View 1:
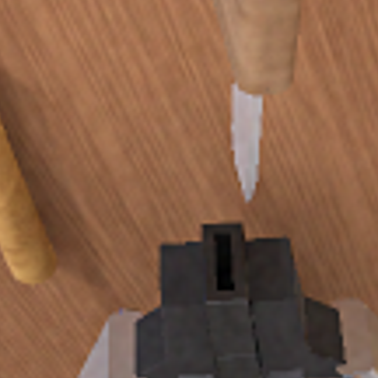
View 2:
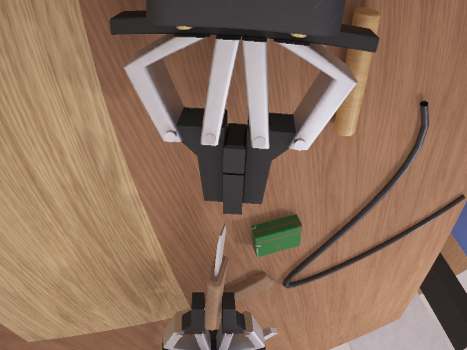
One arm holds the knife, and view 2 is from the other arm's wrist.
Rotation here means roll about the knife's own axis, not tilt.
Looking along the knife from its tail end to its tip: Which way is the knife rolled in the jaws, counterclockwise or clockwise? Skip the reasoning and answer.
Counterclockwise

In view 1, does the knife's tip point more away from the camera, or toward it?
Away
